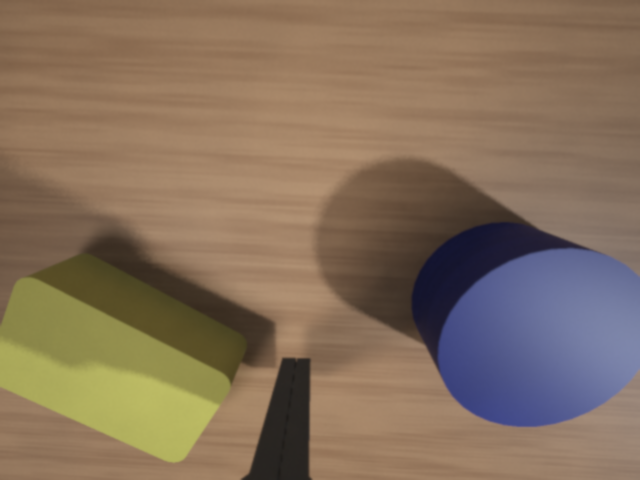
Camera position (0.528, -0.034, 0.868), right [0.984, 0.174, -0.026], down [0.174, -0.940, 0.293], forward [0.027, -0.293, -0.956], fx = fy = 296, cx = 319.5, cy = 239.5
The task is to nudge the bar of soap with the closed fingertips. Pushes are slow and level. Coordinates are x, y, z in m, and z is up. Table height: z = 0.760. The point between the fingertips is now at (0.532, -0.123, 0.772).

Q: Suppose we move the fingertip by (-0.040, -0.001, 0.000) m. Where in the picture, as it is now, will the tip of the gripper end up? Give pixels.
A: (194, 368)

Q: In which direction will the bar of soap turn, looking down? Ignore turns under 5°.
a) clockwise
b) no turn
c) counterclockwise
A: b

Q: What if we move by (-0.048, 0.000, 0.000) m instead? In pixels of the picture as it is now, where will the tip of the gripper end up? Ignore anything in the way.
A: (176, 361)

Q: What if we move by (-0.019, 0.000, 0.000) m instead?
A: (249, 374)

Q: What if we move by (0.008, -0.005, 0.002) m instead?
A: (313, 398)
